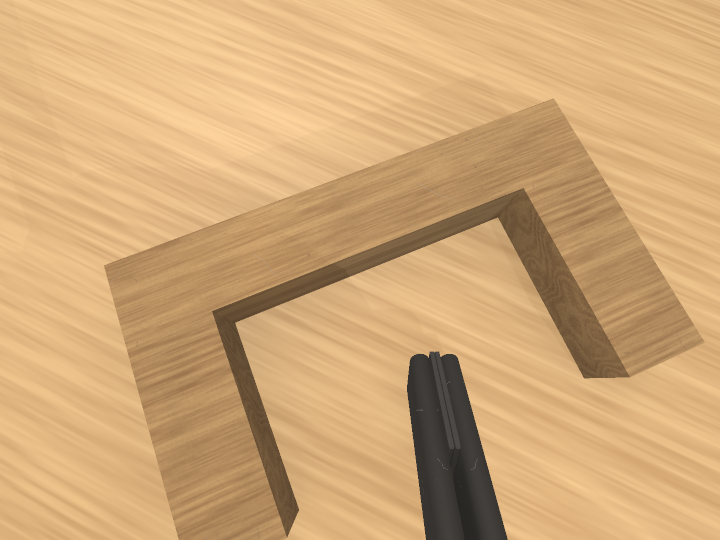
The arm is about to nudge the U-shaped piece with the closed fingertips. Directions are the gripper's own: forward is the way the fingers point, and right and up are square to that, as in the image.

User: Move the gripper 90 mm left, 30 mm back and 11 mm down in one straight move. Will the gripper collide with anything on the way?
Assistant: Yes.
